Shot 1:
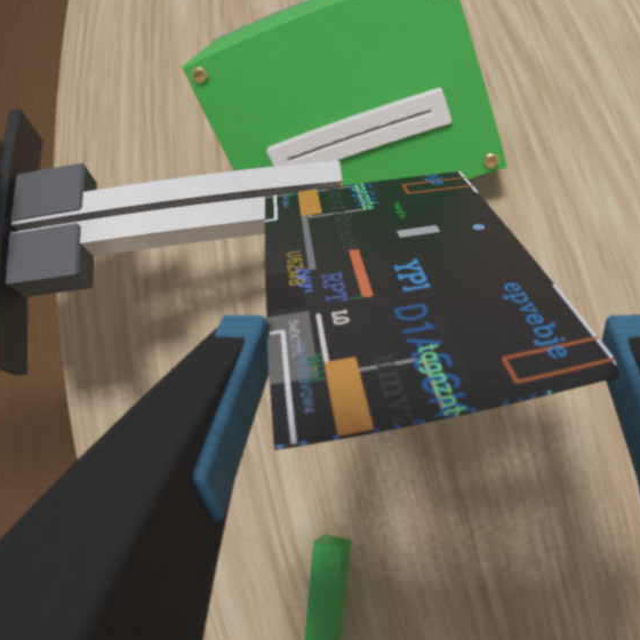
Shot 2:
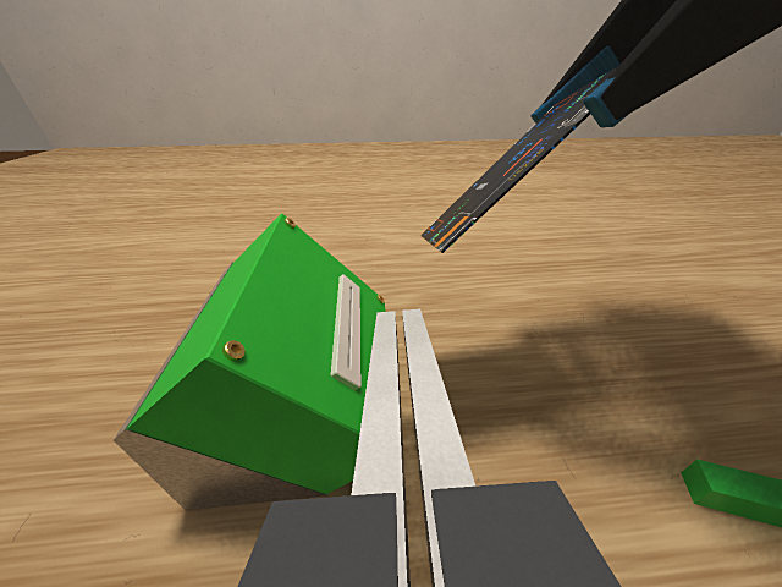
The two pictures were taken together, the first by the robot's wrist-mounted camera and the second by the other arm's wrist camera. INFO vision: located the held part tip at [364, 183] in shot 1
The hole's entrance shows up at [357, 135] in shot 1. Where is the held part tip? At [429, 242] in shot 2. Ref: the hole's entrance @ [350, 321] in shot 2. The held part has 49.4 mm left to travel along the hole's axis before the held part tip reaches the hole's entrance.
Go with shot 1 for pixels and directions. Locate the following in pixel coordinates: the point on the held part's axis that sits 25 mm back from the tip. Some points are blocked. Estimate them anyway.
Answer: [381, 224]
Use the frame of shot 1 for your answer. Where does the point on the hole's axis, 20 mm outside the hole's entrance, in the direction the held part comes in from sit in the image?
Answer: [355, 158]
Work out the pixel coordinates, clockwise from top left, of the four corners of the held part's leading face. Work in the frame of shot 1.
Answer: [269, 195], [454, 171], [454, 174], [270, 198]
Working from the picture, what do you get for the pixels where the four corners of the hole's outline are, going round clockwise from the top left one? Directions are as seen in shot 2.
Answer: [350, 287], [352, 288], [350, 366], [348, 364]
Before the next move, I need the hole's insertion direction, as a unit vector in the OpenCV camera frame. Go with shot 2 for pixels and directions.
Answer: [-0.75, 0.57, 0.33]
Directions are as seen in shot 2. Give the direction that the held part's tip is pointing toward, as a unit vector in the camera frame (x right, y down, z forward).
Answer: [-0.72, 0.68, 0.16]
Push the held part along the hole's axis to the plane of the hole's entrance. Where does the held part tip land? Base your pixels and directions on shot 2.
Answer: [344, 308]
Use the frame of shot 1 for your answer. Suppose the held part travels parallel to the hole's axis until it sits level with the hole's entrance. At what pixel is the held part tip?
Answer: [367, 121]
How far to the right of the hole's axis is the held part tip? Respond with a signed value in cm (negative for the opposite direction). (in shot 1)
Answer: 0.32
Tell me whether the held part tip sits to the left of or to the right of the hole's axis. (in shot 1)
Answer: Right
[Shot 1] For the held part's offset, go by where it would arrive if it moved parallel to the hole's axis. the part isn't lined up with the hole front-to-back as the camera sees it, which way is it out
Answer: forward, toward the camera
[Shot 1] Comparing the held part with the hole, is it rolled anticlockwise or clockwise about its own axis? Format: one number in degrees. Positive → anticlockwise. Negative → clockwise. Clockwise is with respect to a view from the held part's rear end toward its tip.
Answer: -17
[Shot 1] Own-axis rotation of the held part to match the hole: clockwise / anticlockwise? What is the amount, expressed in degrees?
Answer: 17° anticlockwise
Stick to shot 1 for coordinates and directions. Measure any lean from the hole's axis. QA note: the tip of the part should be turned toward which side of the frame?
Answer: Right
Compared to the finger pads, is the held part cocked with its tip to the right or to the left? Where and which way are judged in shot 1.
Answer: Left
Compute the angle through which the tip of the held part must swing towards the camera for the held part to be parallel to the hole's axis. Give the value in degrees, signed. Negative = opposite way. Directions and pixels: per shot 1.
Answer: 5
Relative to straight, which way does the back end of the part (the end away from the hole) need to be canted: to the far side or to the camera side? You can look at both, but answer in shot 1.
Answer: Far side
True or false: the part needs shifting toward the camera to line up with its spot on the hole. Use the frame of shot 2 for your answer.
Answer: True
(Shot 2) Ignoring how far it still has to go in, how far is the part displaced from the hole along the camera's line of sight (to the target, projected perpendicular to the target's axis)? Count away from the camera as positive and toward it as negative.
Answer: +2.7 mm
